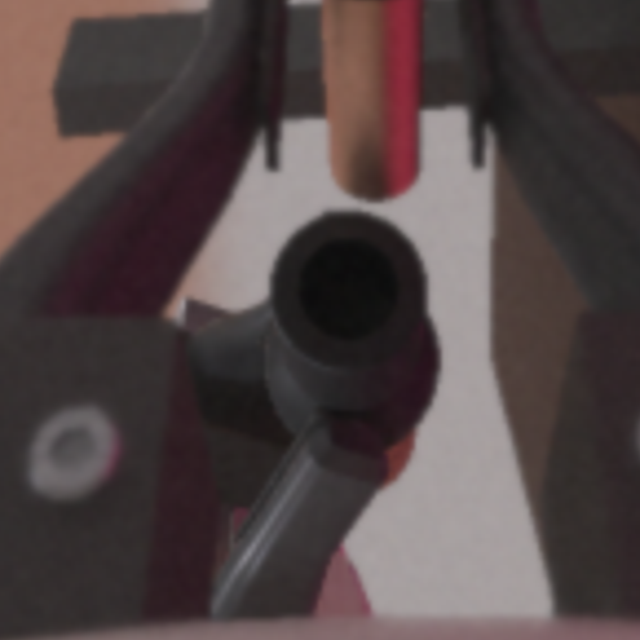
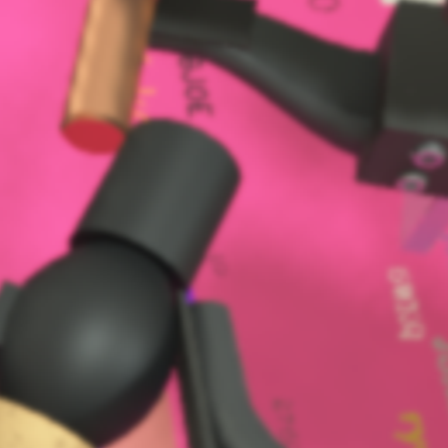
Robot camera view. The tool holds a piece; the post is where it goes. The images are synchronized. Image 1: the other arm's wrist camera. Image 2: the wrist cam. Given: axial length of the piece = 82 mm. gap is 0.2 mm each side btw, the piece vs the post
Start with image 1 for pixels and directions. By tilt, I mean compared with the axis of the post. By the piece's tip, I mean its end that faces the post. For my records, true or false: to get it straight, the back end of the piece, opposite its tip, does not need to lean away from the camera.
True
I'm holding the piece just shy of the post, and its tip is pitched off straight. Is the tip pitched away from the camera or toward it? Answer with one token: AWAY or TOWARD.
TOWARD
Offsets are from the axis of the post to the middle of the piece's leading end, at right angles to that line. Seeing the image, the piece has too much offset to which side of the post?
The left
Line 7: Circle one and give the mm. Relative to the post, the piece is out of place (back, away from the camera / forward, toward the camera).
Forward, toward the camera, 12.9 mm
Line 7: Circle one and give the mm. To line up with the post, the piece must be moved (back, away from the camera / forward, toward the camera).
Back, away from the camera, 12.9 mm
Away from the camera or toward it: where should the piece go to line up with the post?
Away from it
